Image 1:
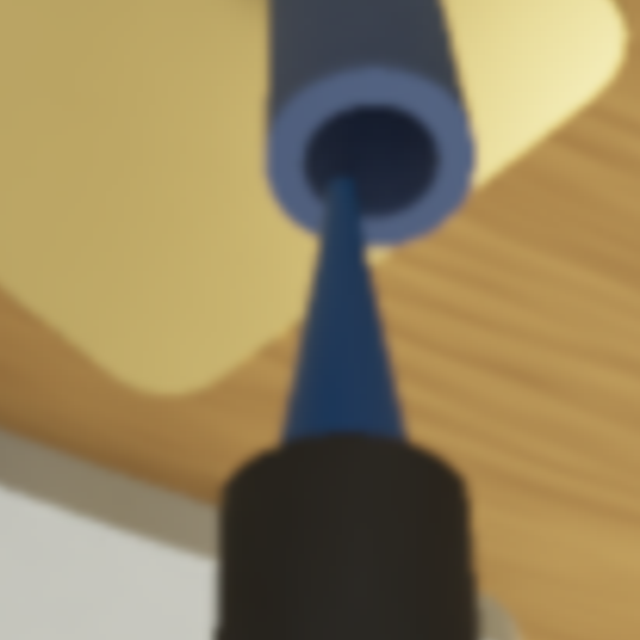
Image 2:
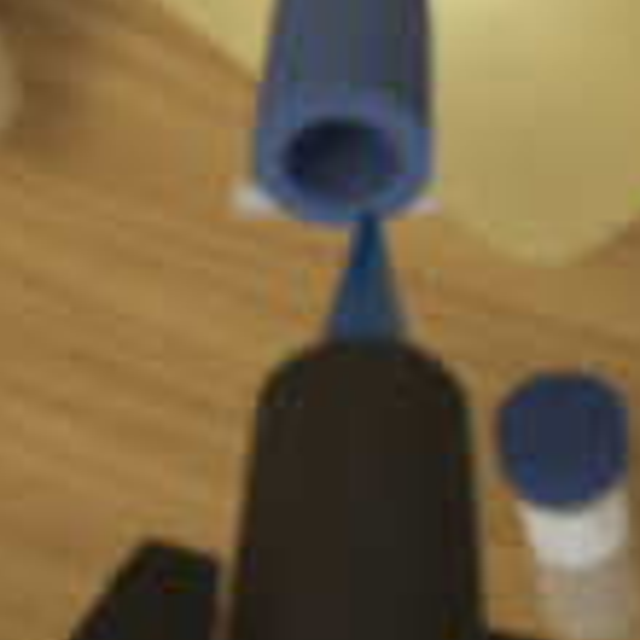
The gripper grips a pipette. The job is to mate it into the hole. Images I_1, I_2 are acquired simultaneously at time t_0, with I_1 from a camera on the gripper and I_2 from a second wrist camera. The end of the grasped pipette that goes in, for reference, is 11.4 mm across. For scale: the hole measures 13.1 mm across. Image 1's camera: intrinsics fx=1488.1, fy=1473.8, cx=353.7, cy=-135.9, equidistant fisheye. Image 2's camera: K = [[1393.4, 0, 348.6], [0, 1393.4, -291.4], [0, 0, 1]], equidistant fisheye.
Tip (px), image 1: (340, 186)
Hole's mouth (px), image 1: (371, 162)
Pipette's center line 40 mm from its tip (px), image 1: (346, 566)
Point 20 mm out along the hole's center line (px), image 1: (383, 284)
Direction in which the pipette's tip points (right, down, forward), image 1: [-0.02, -0.53, 0.85]
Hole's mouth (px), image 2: (341, 163)
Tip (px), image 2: (369, 217)
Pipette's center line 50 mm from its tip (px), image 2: (358, 543)
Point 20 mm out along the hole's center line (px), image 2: (332, 294)
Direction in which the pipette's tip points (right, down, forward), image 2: [0.03, -0.18, 0.98]
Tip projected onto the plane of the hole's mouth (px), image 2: (371, 174)
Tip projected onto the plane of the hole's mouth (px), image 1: (338, 147)
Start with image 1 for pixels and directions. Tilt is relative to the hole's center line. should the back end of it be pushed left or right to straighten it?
right
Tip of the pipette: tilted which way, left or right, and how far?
2° to the right
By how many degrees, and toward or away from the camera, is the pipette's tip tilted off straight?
12 degrees, toward the camera.
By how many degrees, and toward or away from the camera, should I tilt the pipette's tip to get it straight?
12 degrees, away from the camera.
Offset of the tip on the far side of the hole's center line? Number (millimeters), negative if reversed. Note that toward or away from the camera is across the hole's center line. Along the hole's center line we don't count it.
-2.0
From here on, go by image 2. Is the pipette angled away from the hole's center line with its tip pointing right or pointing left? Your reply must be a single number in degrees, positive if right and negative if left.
0
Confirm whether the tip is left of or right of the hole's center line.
Right
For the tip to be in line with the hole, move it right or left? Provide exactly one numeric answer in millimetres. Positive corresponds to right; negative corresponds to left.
-3.3
